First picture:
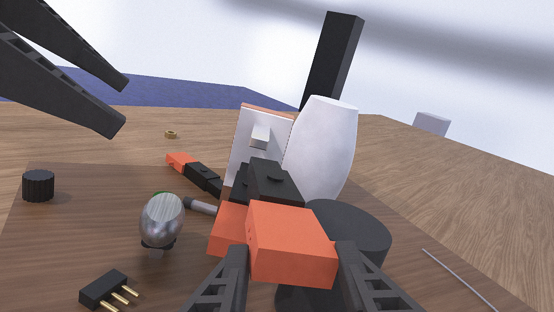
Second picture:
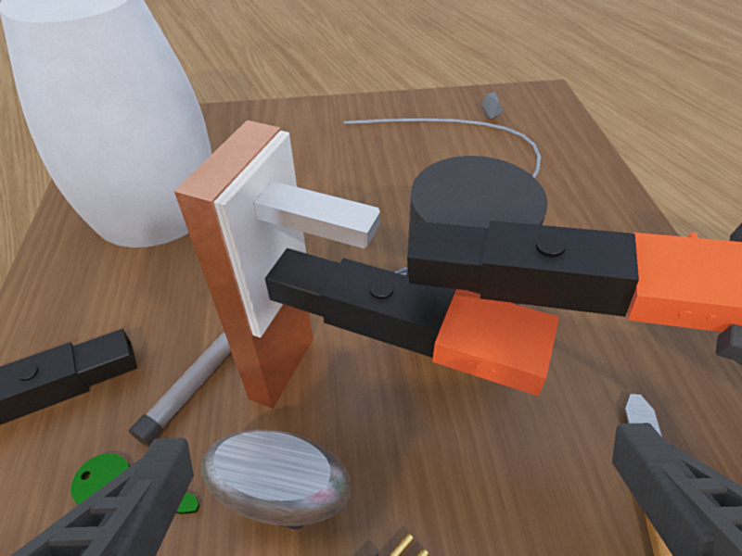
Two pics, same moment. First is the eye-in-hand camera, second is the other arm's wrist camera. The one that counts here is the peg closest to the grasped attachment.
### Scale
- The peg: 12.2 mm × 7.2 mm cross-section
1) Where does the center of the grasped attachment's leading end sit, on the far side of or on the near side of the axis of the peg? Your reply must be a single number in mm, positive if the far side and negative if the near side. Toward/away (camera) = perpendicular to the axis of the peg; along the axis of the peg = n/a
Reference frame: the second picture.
12.3

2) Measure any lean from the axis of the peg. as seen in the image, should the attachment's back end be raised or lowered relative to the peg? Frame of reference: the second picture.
it should be lowered.

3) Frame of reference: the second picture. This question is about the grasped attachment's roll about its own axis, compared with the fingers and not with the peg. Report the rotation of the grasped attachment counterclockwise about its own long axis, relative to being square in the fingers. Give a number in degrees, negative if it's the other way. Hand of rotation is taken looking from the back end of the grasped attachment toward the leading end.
-16
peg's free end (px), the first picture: x=258, y=143
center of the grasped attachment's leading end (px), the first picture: x=262, y=168
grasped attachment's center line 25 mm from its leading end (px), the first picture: x=267, y=182
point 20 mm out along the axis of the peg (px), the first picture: x=257, y=153
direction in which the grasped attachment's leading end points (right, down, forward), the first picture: [-0.14, -0.26, 0.95]
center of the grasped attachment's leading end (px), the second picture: x=413, y=252
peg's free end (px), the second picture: x=373, y=228
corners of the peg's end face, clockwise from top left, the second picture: x=379, y=211, x=379, y=225, x=367, y=245, x=367, y=232
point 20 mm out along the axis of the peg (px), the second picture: x=433, y=244
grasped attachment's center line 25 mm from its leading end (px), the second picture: x=488, y=260
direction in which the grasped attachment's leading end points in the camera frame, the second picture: [-0.96, -0.12, 0.25]
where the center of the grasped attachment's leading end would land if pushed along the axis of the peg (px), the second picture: x=380, y=242
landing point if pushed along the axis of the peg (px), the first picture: x=263, y=161
